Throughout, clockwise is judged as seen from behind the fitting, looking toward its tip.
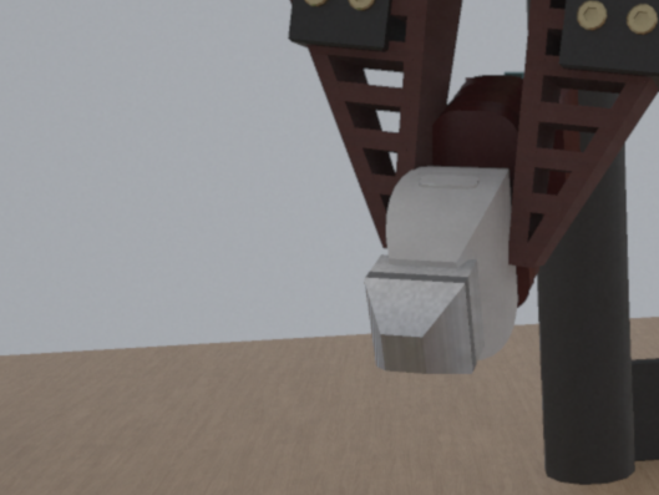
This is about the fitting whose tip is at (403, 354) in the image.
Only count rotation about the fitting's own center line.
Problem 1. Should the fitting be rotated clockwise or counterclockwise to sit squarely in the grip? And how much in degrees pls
5° counterclockwise
